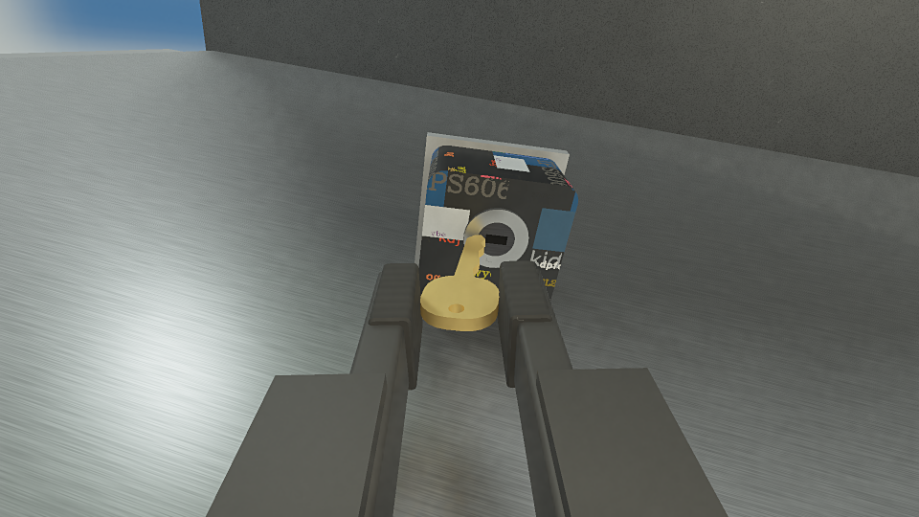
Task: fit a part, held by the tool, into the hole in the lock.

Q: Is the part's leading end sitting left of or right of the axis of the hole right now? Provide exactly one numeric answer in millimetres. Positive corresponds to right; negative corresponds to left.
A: -6.0
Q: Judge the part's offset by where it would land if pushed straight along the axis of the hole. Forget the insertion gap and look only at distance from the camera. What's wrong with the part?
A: Too close to the camera.
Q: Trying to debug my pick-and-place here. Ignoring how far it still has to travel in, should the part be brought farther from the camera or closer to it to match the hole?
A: Farther
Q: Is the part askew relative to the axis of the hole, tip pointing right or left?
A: right
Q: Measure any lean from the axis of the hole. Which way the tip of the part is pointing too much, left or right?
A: It points too much to the right.
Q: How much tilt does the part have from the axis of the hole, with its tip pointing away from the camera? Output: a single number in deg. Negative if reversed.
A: 2.7
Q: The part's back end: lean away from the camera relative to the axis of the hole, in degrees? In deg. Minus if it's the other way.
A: -2.7
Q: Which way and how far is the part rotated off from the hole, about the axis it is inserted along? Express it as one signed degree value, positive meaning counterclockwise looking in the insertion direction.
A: +7.5°
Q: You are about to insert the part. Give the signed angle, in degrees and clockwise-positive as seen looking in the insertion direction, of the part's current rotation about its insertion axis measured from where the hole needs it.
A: -7.5°
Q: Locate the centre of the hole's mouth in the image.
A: (496, 239)
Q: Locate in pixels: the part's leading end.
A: (478, 238)
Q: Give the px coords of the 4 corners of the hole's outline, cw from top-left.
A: (486, 234), (507, 236), (506, 245), (484, 242)
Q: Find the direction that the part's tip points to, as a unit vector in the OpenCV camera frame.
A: [0.16, -0.46, 0.87]
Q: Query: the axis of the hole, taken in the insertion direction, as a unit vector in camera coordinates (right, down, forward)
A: [-0.01, -0.48, 0.88]
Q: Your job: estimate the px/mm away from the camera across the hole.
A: 2.6
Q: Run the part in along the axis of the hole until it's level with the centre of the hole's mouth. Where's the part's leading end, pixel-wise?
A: (478, 237)
